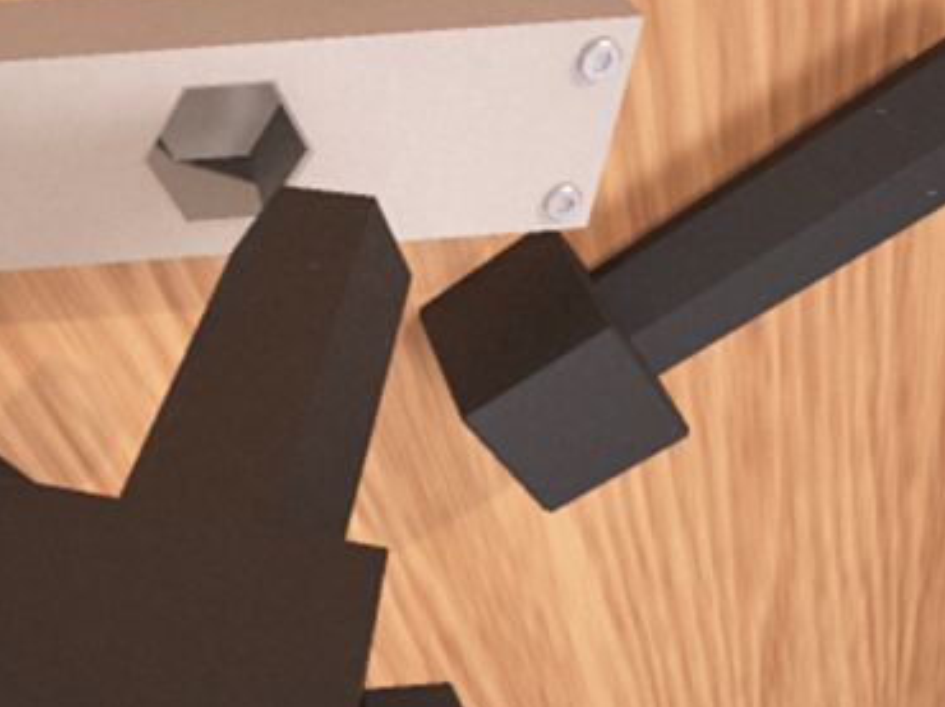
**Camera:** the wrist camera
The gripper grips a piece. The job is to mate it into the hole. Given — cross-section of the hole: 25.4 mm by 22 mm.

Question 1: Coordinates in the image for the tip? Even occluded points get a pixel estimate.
[322, 258]
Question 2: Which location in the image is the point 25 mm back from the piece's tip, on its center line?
[282, 368]
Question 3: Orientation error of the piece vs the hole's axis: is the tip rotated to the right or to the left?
right
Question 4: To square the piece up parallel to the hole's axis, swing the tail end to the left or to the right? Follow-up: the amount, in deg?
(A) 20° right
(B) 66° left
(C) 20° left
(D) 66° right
A
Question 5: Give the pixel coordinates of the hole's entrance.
[227, 158]
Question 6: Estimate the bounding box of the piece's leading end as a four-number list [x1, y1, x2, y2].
[247, 190, 399, 321]
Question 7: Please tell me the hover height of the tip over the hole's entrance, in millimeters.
33
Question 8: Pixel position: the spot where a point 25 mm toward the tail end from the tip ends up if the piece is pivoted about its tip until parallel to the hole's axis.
[359, 374]
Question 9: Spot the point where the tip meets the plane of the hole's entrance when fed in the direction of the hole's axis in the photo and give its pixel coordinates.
[283, 141]
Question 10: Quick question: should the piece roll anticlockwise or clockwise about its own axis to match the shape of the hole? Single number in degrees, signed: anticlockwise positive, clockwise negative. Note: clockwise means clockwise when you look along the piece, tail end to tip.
0
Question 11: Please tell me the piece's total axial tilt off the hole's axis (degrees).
21
